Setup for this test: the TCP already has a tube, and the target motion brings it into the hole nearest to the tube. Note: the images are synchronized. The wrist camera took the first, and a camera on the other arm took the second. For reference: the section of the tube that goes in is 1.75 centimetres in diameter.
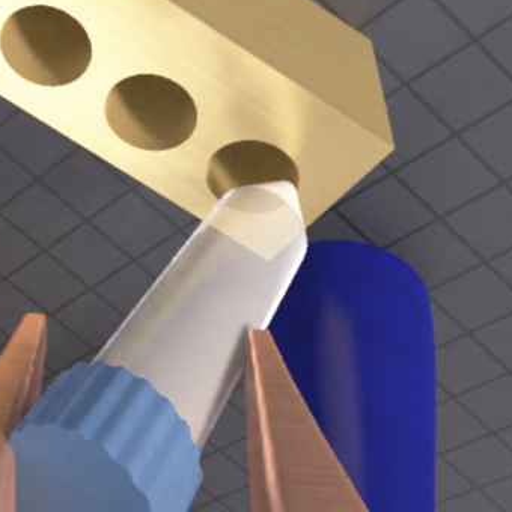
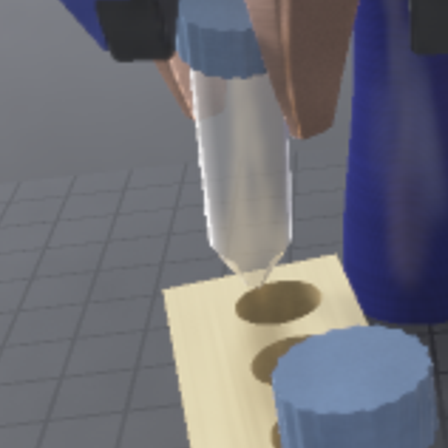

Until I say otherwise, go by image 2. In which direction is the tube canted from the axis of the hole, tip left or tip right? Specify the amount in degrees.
3° left
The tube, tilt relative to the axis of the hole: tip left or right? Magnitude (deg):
3° left
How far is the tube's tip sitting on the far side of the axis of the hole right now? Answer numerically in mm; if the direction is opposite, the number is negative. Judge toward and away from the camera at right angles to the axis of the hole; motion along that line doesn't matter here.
+5
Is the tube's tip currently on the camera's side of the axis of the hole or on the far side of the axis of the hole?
far side
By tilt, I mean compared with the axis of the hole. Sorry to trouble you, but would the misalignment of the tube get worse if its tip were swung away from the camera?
Yes
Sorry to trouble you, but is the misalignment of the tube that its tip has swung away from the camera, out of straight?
Yes
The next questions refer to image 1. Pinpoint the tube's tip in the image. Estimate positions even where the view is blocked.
(285, 190)
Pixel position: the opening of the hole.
(251, 177)
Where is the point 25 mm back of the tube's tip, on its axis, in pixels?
(241, 257)
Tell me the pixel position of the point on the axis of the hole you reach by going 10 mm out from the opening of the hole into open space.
(250, 212)
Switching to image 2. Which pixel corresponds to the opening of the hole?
(278, 302)
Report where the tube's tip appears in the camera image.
(254, 280)
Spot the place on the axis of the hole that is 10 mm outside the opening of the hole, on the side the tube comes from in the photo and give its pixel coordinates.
(272, 261)
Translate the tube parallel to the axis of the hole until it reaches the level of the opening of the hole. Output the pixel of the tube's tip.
(257, 294)
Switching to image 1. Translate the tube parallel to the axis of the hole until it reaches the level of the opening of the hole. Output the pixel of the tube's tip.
(284, 179)
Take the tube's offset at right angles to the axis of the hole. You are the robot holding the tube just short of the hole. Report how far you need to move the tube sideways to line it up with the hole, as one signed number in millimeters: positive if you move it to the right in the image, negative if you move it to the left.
-7 mm
